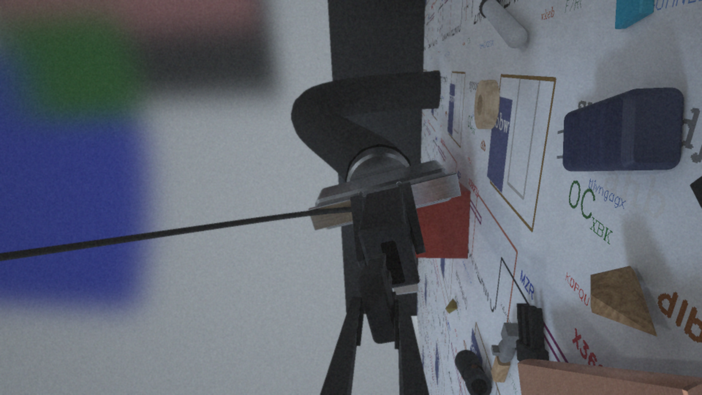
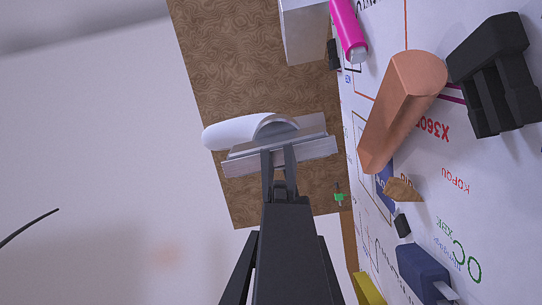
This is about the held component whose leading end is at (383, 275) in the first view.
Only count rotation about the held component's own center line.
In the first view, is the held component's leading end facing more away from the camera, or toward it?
Away
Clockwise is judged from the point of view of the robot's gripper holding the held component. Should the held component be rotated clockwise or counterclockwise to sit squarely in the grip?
Clockwise
